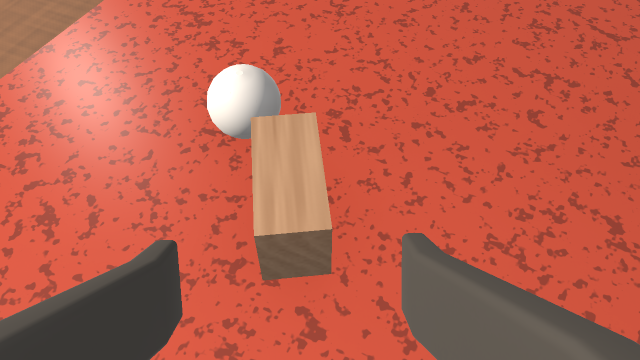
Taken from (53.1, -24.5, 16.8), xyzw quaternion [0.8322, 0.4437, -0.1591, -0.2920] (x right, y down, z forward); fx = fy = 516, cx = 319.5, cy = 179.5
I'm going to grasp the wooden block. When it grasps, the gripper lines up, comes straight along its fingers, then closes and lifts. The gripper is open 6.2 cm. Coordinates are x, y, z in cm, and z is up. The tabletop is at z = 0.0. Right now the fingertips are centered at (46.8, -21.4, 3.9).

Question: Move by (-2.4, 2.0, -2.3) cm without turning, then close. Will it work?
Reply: Yes.
